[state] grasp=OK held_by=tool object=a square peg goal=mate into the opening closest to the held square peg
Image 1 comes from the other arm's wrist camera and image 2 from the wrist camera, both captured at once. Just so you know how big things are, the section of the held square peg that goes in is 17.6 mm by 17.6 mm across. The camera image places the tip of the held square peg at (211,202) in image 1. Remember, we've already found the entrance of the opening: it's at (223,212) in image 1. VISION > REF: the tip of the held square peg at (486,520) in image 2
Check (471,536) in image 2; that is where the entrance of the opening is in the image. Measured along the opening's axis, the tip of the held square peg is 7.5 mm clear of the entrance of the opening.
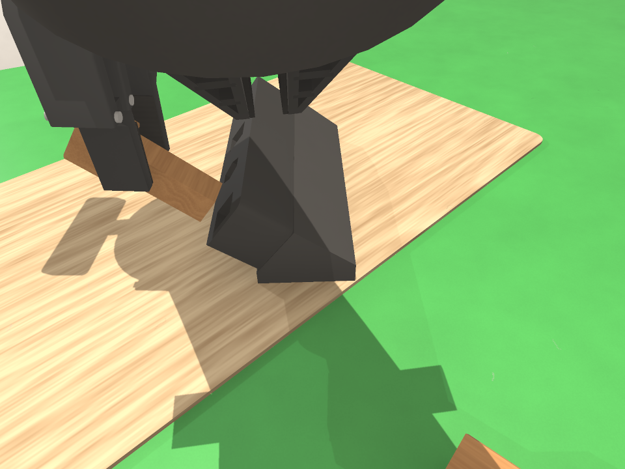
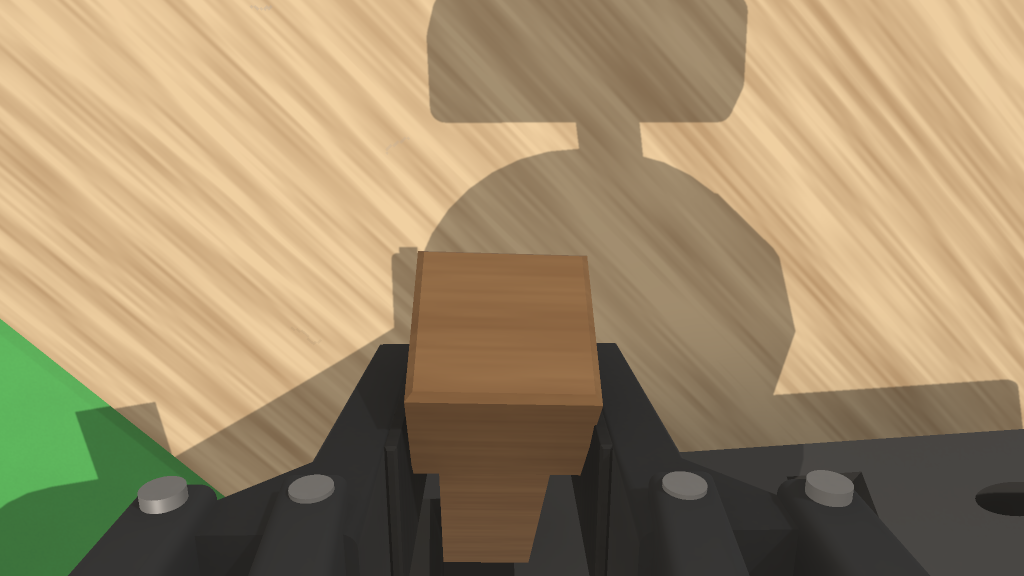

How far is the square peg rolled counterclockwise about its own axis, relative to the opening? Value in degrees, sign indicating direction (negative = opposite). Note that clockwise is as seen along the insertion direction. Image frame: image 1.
-3
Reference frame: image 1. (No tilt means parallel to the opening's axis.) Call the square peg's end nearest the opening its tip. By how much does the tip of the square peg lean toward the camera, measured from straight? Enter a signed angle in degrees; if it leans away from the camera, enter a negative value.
4°
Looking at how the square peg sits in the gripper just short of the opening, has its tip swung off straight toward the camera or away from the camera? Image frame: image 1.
Its tip has swung 4° toward the camera.
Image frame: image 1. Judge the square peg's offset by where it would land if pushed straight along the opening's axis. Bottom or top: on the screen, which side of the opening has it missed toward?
top
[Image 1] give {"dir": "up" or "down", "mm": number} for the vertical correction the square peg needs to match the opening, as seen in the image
{"dir": "down", "mm": 1.8}
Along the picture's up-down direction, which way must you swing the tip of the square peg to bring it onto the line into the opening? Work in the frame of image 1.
Upward
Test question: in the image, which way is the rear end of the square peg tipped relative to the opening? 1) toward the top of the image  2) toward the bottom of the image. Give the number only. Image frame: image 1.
1
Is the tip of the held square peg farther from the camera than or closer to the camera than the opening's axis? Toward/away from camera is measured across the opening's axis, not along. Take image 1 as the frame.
Farther
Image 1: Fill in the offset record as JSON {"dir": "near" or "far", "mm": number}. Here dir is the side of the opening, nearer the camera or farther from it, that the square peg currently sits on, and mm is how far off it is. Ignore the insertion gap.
{"dir": "far", "mm": 3.5}
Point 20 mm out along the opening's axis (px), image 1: (190,195)
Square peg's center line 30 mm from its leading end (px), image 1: (161,174)
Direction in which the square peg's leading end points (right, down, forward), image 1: [0.81, 0.48, 0.34]
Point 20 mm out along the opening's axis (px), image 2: (463,503)
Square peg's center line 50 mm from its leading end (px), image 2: (496,407)
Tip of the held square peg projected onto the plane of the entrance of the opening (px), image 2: (488,532)
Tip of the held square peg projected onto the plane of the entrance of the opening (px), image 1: (223,208)
